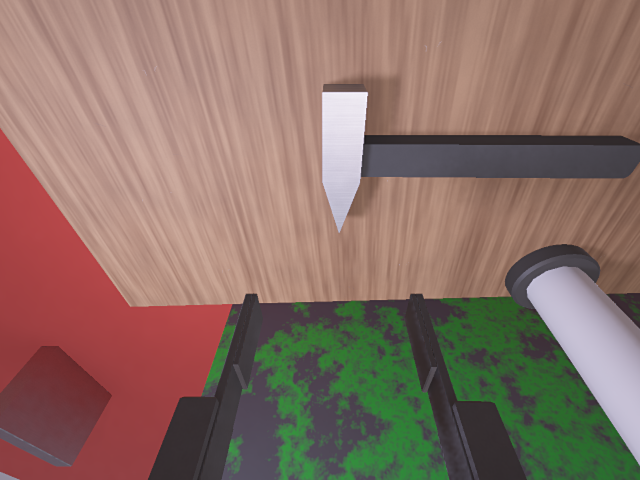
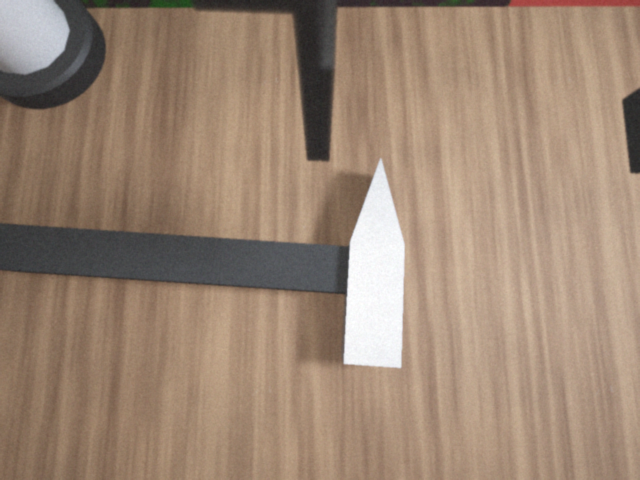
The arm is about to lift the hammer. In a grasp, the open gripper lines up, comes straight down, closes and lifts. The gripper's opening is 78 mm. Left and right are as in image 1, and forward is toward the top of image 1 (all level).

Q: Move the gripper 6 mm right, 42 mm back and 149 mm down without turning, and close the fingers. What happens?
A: It swings in the fingers, since they grip too far from its center of mass.

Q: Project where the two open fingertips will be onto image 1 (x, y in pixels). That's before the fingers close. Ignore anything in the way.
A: (298, 218) and (375, 217)

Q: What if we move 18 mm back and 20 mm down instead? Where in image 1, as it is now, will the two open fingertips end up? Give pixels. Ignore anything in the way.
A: (269, 299) and (395, 299)

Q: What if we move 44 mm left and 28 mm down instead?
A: (198, 267) and (324, 267)

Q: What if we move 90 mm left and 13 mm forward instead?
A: (84, 285) and (232, 285)

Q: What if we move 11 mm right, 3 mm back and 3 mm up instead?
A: (280, 313) and (427, 314)
